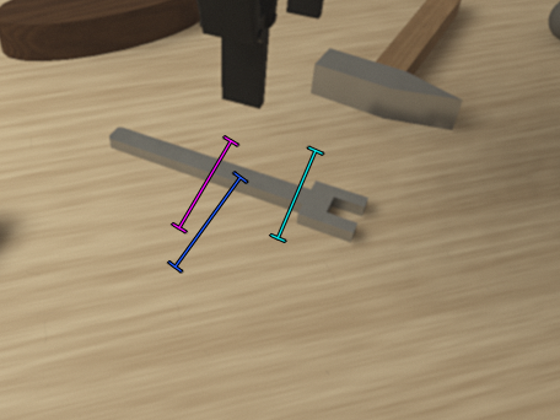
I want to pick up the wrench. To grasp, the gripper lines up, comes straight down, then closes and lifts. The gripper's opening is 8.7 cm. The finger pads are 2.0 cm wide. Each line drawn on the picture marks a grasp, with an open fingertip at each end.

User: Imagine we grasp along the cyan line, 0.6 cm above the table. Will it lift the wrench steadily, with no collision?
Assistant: Yes.
